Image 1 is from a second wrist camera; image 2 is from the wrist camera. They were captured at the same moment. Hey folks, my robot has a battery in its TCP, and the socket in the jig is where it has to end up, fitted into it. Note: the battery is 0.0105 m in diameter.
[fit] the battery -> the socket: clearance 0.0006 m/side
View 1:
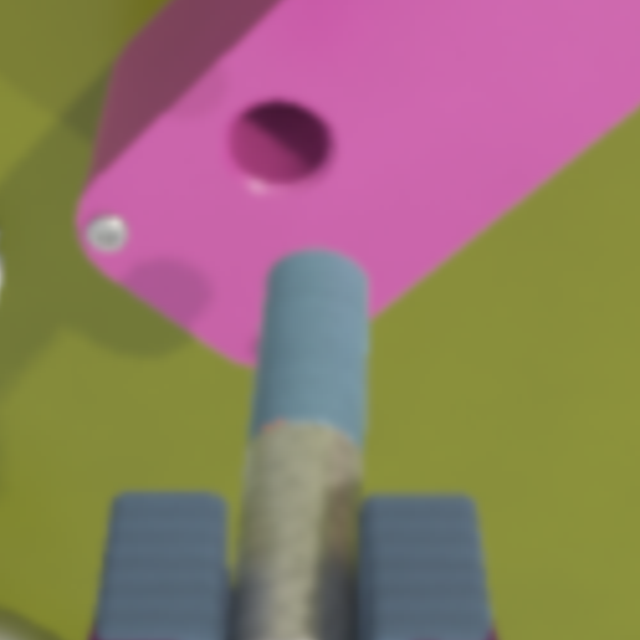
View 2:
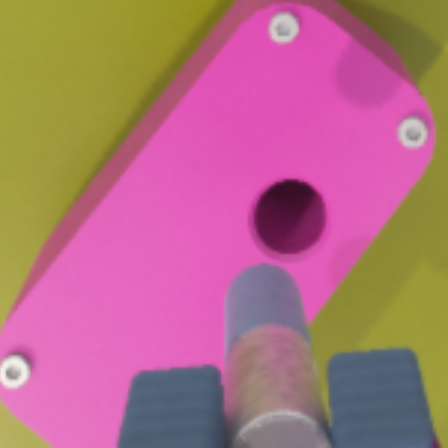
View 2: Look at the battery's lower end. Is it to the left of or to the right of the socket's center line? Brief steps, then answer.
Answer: Leading end at (262, 304), socket at (290, 218)
Gap along the axis ≈ 25.7 mm
Pushed straight in, it lands at (261, 228)
Its miss has a component of 29.6 px to the left
Scale that way ≈ 6.34 px/mm
Offset = 29.6 / 6.34 = 4.7 mm
Answer: left

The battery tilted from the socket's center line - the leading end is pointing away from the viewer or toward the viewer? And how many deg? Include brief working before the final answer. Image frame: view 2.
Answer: If it were straight, the battery would be seen about 24° from end-on
It's seen about 18° from end-on
Its rear end leans 24 - 18 = 6° toward the viewer, so its leading end points away from the viewer
Answer: away, 6°

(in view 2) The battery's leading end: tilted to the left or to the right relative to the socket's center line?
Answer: left

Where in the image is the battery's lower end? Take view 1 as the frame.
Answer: (316, 283)

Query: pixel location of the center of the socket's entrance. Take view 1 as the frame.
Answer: (278, 148)

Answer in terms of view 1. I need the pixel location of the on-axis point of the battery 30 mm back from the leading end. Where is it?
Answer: (299, 533)

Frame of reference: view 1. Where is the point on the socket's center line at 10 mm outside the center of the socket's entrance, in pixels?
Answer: (275, 199)

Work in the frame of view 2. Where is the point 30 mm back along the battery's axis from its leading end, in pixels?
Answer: (273, 406)

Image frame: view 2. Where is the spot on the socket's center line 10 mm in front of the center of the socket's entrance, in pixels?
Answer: (293, 245)

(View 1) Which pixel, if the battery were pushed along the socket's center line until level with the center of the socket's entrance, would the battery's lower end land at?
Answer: (319, 141)
